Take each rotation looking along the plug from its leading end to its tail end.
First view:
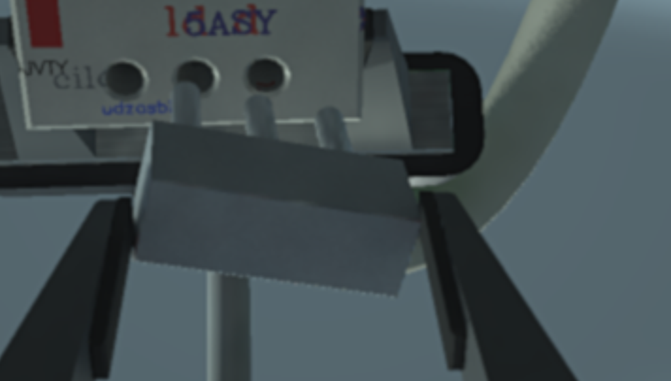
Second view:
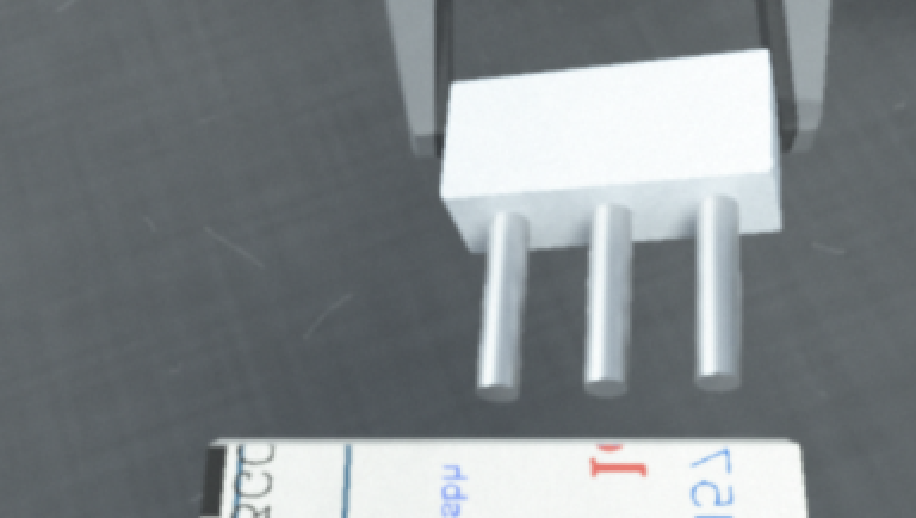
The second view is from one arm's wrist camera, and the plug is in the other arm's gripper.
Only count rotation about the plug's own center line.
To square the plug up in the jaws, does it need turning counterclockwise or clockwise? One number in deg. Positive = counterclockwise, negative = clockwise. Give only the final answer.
-14
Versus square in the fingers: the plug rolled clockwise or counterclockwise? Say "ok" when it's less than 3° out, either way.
Counterclockwise
